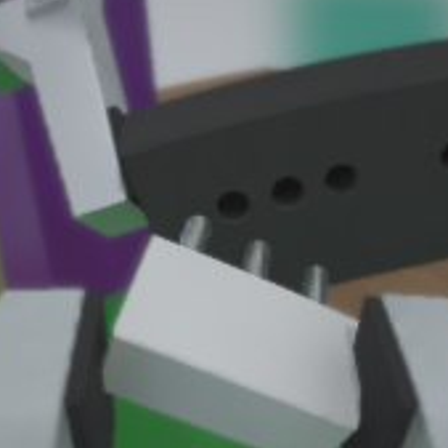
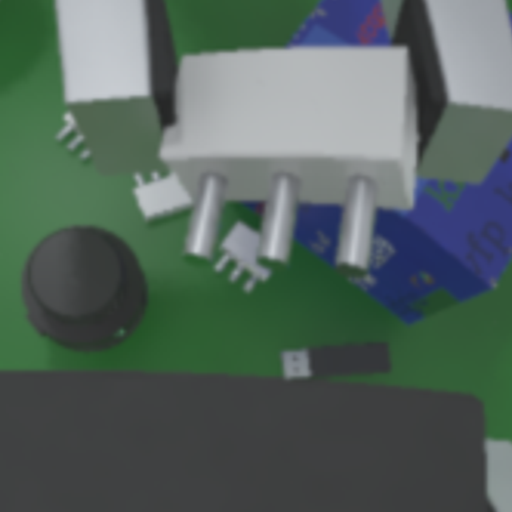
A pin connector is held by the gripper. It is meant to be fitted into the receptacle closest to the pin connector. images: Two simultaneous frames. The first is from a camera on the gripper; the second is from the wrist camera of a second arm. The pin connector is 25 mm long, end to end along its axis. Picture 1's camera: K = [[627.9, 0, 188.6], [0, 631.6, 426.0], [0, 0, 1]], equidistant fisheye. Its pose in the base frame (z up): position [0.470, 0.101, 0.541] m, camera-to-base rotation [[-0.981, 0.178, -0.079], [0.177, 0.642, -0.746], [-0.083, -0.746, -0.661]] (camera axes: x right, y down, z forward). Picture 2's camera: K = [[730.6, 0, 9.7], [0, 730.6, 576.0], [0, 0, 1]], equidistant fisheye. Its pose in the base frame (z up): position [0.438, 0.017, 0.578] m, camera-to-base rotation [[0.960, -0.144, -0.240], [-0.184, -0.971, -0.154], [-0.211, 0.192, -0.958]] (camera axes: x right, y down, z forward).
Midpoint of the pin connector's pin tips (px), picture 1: (258, 250)
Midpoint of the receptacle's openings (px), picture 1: (287, 193)
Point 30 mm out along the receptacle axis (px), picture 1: (332, 325)
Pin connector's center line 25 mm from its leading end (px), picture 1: (223, 406)
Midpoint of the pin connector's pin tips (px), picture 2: (271, 264)
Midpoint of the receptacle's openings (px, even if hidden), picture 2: (219, 400)
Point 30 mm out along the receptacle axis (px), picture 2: (199, 119)
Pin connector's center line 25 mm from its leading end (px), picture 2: (301, 75)
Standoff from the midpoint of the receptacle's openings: 13.7 mm
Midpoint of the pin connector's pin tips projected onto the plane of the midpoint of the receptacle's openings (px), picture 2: (280, 401)
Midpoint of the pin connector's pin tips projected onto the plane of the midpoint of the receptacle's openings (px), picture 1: (247, 199)

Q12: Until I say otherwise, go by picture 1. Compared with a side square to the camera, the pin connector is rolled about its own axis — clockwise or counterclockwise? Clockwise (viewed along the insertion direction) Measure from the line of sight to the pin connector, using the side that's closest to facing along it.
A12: Clockwise

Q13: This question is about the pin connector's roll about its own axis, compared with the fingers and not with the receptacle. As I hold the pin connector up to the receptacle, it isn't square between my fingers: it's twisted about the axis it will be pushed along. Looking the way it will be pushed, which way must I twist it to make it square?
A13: Counterclockwise

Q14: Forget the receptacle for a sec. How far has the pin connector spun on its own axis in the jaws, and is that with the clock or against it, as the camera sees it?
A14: 18 degrees with the clock

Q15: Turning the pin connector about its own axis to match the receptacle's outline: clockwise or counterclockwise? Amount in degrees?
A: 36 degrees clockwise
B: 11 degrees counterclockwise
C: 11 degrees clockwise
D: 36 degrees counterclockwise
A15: D

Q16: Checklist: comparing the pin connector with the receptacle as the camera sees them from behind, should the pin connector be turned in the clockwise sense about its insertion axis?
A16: No

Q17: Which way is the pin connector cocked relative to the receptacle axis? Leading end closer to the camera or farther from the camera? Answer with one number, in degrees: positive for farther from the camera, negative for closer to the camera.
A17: -1

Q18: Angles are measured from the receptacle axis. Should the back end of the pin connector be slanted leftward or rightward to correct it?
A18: It should be slanted rightward.

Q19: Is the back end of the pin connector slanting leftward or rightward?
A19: It slants leftward.

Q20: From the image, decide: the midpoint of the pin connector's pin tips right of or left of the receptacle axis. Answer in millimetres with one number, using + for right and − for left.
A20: -5.8

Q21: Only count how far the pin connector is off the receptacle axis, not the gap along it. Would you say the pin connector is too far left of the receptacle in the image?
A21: Yes

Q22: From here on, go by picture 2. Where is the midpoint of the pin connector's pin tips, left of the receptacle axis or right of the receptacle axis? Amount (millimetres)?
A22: Right, 5.8 mm

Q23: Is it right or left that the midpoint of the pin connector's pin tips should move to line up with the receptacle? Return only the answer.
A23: Left
